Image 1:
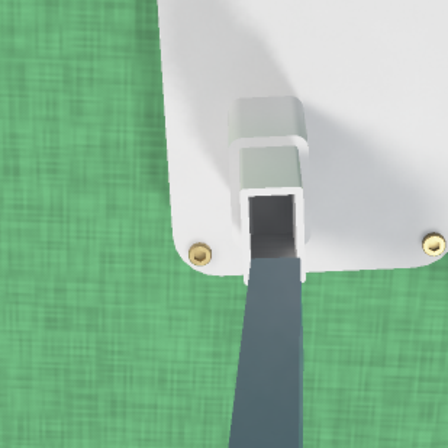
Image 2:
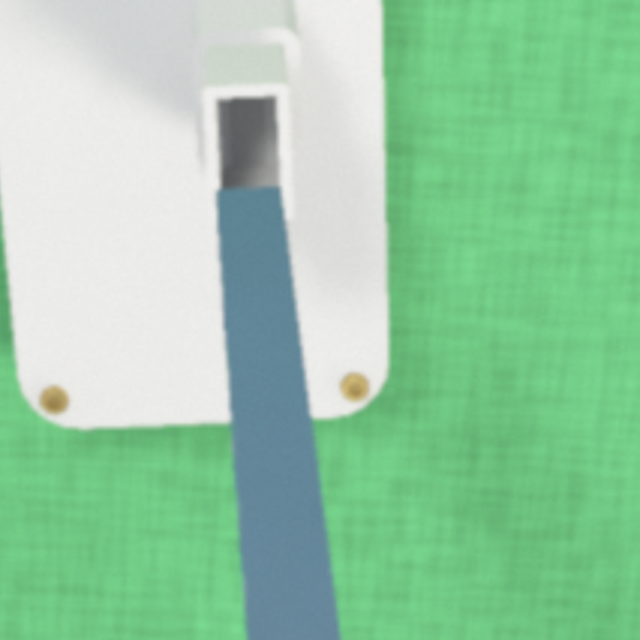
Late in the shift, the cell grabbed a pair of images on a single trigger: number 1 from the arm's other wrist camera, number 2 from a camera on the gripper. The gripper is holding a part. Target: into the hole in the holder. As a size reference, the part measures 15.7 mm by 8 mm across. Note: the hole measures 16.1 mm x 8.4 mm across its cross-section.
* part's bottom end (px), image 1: (277, 304)
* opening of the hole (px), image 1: (273, 236)
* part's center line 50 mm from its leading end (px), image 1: (271, 410)
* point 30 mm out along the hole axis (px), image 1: (278, 310)
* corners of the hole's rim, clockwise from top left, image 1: (248, 196), (295, 194), (297, 276), (251, 278)
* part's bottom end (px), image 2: (250, 245)
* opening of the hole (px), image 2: (248, 154)
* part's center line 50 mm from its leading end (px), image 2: (275, 491)
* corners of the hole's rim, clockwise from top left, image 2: (214, 97), (277, 94), (282, 210), (220, 212)
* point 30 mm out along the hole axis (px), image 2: (249, 231)
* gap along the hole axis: 30.7 mm
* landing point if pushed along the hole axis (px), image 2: (250, 164)
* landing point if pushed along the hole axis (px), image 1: (272, 229)
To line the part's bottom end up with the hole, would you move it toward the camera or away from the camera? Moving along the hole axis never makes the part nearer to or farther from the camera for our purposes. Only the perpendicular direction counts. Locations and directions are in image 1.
away
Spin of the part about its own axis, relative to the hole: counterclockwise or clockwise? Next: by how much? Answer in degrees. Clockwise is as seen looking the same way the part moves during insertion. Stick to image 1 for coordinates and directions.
0.0°
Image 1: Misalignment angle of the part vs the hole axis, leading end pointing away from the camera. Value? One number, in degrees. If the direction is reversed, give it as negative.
9.7
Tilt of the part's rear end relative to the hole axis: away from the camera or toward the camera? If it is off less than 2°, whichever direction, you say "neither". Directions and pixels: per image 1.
toward
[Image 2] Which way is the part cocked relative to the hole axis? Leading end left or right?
left
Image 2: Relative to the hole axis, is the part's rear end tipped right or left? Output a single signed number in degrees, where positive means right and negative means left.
2.6
